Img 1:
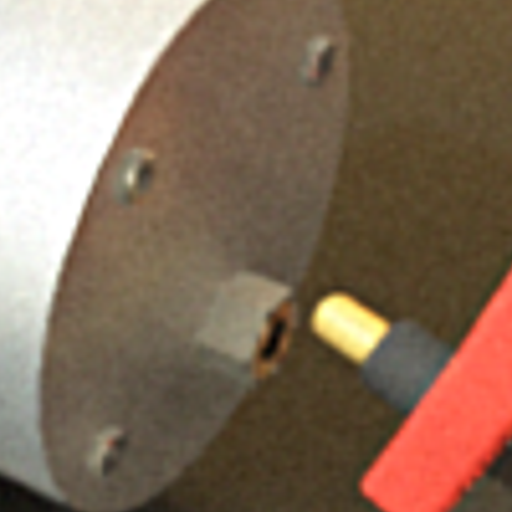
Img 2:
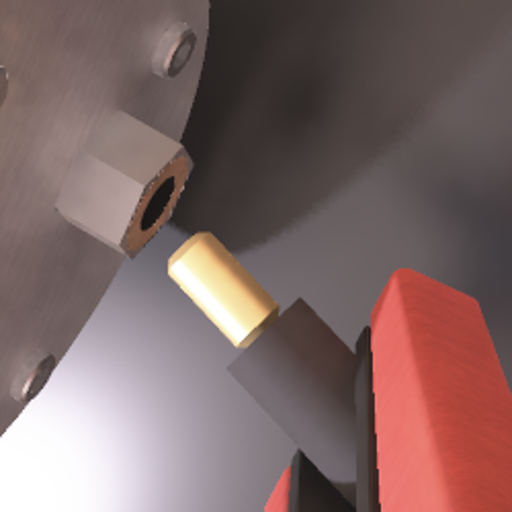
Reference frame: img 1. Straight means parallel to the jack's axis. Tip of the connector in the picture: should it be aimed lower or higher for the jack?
lower
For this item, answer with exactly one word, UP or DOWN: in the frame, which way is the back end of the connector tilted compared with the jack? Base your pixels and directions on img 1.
DOWN
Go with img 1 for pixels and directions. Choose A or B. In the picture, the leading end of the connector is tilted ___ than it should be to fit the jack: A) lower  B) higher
B
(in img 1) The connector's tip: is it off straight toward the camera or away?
Away, by 15°.
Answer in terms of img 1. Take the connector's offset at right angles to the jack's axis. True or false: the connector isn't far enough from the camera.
True
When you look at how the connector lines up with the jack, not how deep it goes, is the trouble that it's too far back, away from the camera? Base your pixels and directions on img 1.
No
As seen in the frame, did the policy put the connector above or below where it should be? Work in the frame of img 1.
Above
